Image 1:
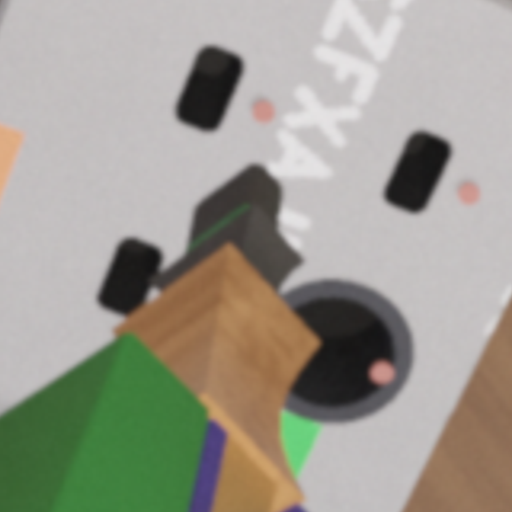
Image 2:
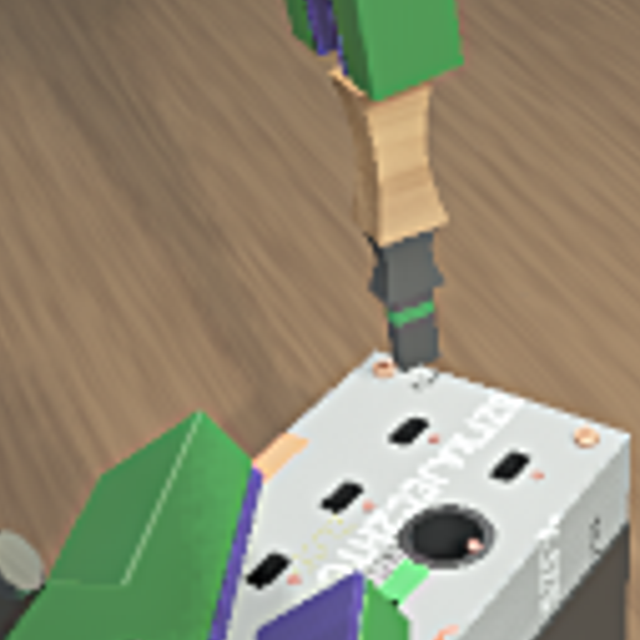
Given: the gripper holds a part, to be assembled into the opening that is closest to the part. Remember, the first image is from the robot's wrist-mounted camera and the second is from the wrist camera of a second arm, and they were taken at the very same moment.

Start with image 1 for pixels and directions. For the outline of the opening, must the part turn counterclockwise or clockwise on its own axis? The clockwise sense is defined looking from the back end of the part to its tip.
counterclockwise

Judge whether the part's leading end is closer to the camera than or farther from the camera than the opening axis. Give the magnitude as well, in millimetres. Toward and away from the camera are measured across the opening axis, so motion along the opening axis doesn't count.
2.6 mm farther

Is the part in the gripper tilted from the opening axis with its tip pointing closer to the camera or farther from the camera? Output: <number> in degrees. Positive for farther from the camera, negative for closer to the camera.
1

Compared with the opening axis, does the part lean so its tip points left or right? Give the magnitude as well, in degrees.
3° right

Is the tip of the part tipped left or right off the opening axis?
right
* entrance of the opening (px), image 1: [209, 89]
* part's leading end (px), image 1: [238, 199]
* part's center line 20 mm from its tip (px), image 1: [220, 308]
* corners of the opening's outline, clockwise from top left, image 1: [202, 39], [250, 58], [216, 137], [169, 119]
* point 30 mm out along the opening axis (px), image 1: [197, 239]
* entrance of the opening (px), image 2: [409, 431]
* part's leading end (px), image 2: [416, 360]
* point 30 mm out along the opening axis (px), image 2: [396, 275]
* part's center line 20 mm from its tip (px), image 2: [402, 248]
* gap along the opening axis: 16.4 mm
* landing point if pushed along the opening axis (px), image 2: [422, 442]
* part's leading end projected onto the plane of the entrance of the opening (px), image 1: [242, 120]
